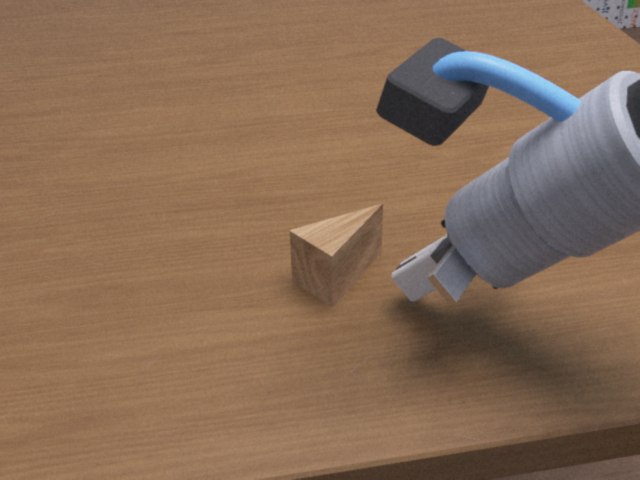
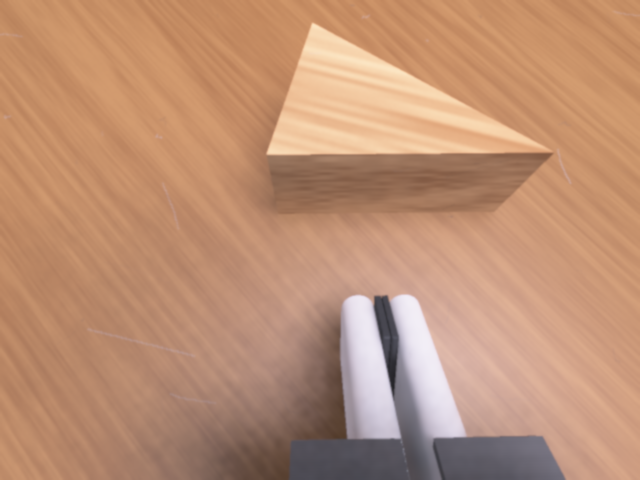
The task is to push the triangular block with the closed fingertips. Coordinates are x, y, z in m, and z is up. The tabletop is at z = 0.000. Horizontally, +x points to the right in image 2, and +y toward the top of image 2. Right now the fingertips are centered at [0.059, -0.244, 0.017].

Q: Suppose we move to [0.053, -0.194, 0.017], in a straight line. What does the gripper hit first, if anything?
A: The triangular block

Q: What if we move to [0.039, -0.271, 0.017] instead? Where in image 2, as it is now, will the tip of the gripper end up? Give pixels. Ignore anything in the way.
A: [301, 442]

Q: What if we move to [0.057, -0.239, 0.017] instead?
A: [372, 312]

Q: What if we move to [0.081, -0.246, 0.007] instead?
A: [455, 343]

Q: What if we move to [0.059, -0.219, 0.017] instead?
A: [375, 238]

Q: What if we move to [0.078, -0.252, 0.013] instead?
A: [450, 362]
